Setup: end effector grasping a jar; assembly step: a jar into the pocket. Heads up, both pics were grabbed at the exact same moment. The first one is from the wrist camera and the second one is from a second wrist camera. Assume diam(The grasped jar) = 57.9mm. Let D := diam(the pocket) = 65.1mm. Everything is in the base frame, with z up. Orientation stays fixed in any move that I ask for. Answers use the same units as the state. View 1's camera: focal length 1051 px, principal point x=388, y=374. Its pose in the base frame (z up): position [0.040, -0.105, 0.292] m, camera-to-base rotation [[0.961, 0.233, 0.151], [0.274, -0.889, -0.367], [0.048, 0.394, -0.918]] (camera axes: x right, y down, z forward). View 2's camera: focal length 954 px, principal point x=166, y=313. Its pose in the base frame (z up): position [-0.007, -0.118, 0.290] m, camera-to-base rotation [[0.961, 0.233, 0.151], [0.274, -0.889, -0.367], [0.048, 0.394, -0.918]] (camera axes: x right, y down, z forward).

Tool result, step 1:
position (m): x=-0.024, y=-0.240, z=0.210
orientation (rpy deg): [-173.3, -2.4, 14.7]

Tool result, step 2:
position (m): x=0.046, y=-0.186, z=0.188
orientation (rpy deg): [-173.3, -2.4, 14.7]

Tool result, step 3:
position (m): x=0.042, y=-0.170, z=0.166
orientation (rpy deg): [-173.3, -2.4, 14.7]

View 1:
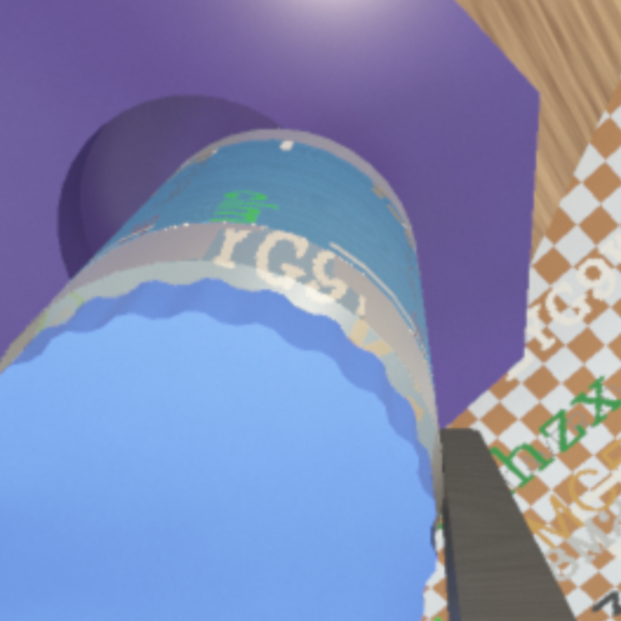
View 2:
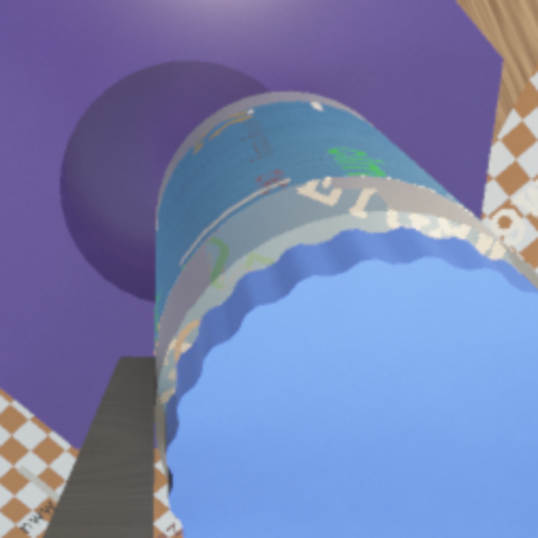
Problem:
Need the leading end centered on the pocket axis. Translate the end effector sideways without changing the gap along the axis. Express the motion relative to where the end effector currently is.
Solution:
x=-0.019, y=-0.006, z=0.000
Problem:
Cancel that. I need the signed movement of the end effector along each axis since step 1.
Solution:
x=0.066, y=0.070, z=-0.044
